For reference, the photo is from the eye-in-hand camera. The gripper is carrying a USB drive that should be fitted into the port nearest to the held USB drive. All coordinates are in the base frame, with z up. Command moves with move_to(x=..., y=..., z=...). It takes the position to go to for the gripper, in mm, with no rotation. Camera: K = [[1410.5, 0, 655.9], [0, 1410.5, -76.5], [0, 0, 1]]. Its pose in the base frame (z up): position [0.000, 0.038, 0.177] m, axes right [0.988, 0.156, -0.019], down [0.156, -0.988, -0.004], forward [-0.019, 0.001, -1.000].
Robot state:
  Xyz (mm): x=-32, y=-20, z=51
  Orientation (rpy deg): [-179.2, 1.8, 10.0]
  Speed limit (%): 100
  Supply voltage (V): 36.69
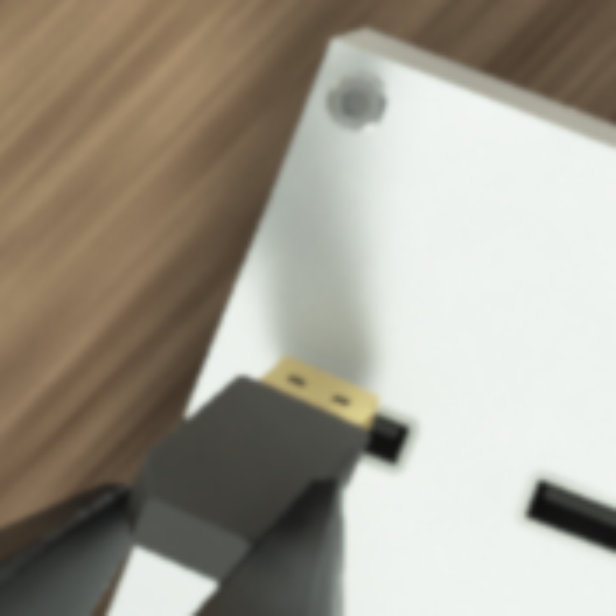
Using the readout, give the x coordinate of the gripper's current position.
-32 mm
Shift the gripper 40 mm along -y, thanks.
move_to(x=-32, y=-60, z=51)
